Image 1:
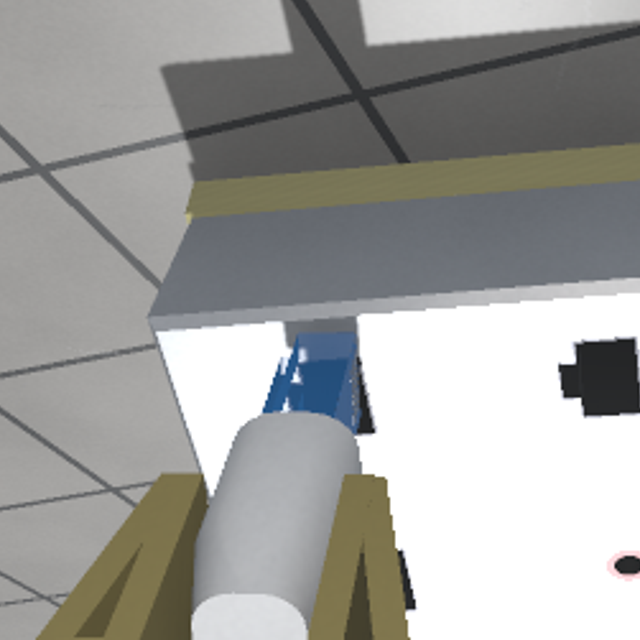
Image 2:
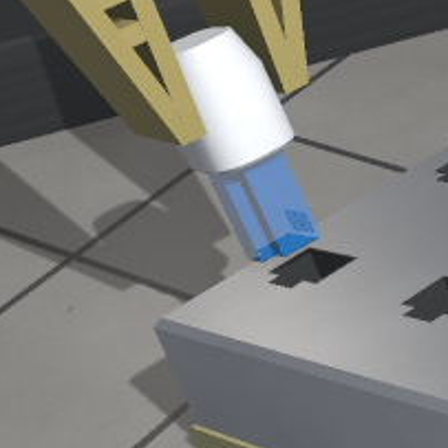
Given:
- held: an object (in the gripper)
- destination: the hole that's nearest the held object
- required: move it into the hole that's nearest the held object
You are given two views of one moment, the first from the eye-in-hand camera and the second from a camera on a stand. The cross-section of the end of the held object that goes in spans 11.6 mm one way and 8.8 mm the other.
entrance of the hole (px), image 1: (337, 399)
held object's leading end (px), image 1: (330, 373)
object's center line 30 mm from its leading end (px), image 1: (261, 618)
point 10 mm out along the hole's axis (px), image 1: (321, 473)
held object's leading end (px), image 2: (286, 244)
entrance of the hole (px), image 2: (312, 265)
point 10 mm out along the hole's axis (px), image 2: (288, 205)
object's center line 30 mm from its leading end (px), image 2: (200, 61)
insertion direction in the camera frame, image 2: [0.27, 0.87, 0.40]
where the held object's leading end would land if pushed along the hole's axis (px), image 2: (292, 257)
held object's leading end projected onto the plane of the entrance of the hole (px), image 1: (333, 358)
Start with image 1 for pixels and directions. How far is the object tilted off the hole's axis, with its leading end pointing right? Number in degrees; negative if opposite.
2.0
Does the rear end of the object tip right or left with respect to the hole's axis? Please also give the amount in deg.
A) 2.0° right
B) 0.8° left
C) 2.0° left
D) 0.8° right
C
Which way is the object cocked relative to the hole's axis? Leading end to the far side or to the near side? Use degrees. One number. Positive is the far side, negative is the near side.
6.1
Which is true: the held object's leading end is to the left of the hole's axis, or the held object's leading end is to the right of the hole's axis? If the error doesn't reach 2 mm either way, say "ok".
ok
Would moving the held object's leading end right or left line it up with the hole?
right
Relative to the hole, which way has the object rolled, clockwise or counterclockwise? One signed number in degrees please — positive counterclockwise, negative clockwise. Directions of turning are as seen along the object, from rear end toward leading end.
-6.2
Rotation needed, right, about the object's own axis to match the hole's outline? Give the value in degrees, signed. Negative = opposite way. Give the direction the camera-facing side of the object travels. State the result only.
-6.2
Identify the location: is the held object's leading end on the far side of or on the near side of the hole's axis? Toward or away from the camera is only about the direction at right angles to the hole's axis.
near side
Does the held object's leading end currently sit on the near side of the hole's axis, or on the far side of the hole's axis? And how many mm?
near side, 6.4 mm
